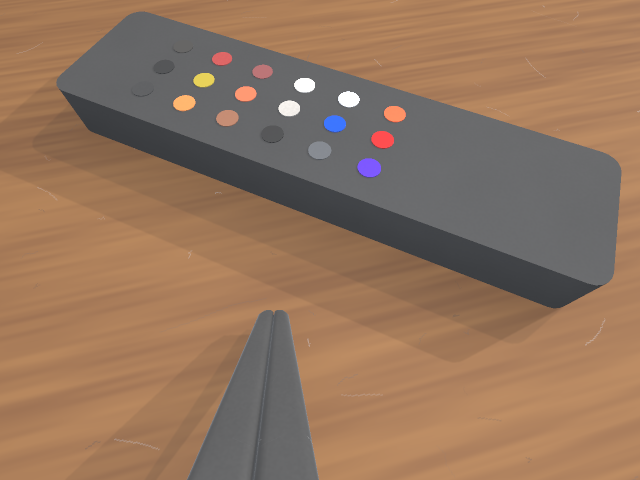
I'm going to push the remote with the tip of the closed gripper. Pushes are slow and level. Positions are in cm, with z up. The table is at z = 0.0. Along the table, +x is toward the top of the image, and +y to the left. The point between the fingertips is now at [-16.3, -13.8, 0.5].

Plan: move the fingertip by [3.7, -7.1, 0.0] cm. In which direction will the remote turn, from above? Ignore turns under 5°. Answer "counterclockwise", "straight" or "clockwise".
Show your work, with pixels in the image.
The push goes from [274, 315] to [498, 205].
In the image, it goes mostly right.
The center of mass is at [322, 141]. Projected to the push's height, it's at [322, 149].
The push's line passes below the center of mass.
Pushing right, below the center of mass, turns it counterclockwise.
Answer: counterclockwise
